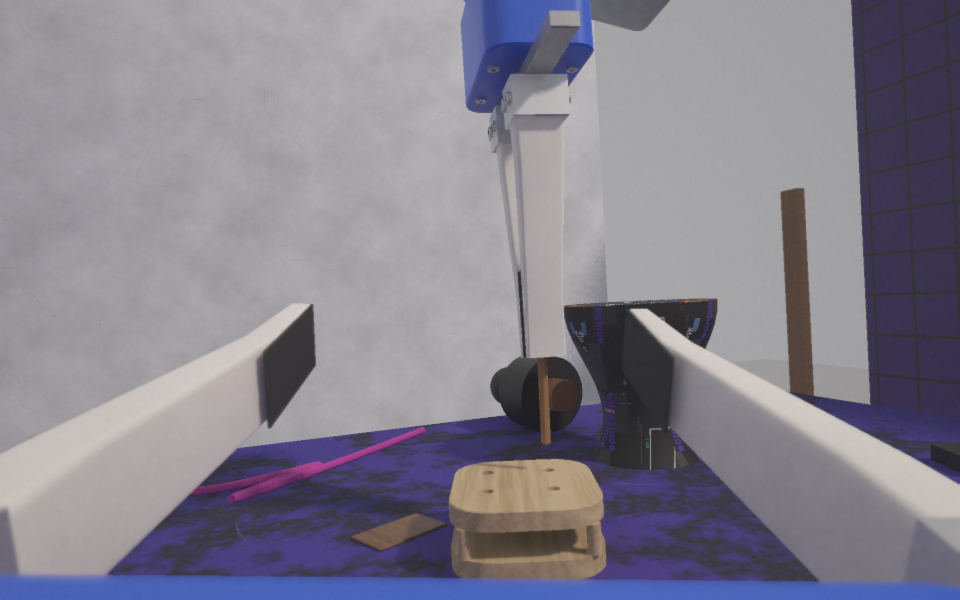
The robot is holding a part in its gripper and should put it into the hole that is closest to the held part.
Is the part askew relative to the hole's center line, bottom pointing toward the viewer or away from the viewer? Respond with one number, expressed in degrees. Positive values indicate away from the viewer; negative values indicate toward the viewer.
0

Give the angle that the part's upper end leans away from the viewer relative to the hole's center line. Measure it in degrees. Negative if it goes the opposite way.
0

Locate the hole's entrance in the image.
(548, 470)

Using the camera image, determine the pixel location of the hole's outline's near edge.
(548, 471)

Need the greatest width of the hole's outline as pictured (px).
12

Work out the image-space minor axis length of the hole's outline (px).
3

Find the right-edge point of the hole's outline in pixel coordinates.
(554, 469)

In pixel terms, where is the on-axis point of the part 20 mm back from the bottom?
(543, 396)

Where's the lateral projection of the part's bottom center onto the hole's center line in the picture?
(546, 444)

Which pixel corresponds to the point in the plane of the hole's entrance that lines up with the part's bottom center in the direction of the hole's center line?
(547, 470)
